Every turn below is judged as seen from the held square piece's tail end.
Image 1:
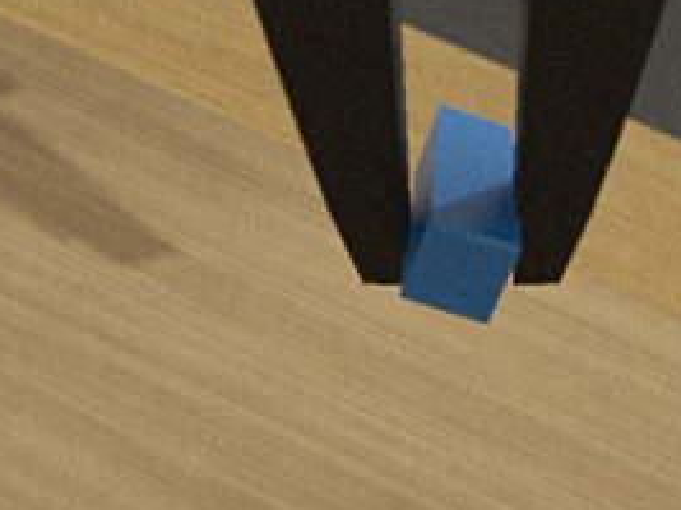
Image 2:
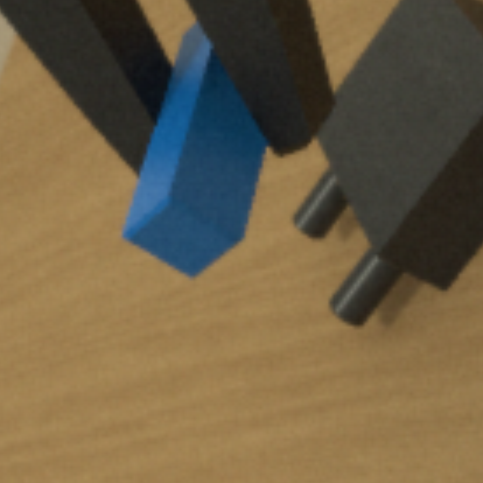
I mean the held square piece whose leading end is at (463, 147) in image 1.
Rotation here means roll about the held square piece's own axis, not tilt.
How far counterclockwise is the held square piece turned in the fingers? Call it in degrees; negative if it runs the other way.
-20.1
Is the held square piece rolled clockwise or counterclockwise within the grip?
Clockwise
